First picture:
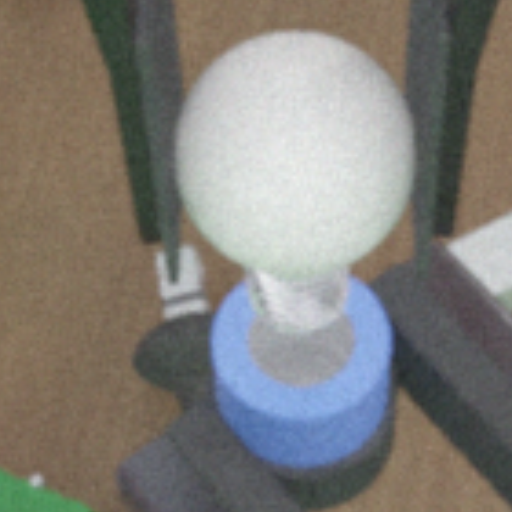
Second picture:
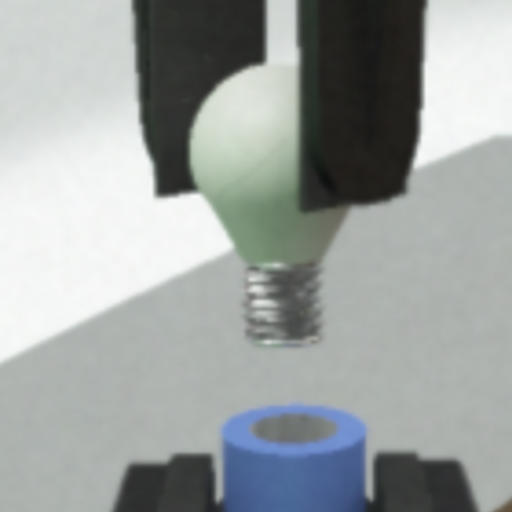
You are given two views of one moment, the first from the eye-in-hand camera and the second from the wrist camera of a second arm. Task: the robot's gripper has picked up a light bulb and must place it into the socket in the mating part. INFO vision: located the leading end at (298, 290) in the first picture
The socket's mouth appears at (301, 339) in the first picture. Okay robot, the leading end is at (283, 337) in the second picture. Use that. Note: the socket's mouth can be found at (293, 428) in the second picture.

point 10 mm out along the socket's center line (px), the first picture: (300, 296)
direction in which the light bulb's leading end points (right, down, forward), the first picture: [0.00, 0.57, 0.82]
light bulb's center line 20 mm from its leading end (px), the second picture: (281, 199)
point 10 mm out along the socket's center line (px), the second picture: (293, 363)
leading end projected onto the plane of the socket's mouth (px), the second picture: (285, 431)
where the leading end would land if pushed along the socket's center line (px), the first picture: (299, 352)
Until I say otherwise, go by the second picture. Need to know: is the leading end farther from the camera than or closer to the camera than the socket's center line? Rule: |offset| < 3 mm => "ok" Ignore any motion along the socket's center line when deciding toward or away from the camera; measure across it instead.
ok
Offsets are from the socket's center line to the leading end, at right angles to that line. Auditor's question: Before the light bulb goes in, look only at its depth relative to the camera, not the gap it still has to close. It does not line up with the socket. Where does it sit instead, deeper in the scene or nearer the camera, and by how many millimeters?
Nearer the camera, 1.3 mm
